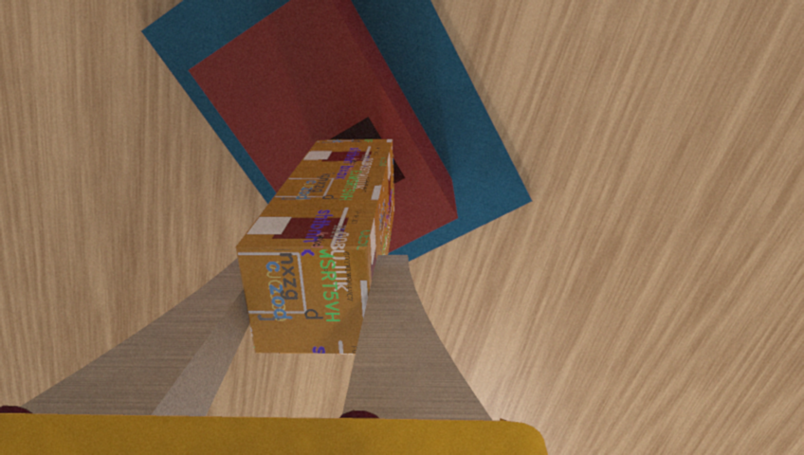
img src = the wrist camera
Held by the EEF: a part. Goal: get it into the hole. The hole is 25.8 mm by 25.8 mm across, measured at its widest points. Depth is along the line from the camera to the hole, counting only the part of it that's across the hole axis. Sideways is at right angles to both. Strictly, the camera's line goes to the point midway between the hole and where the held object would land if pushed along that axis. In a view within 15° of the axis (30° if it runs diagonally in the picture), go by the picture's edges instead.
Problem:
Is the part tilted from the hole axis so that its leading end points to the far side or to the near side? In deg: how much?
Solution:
0 deg
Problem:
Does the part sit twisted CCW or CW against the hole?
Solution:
It sits twisted 29° CW.
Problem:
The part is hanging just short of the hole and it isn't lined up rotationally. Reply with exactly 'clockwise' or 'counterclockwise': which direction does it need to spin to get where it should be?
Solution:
counterclockwise
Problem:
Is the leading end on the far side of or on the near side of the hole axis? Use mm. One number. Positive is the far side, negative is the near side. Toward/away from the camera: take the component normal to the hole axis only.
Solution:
-1
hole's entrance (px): (357, 165)
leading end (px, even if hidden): (357, 175)
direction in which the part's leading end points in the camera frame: [0.04, -0.42, 0.91]
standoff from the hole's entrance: 11 mm
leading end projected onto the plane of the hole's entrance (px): (361, 165)
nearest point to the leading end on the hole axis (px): (352, 175)
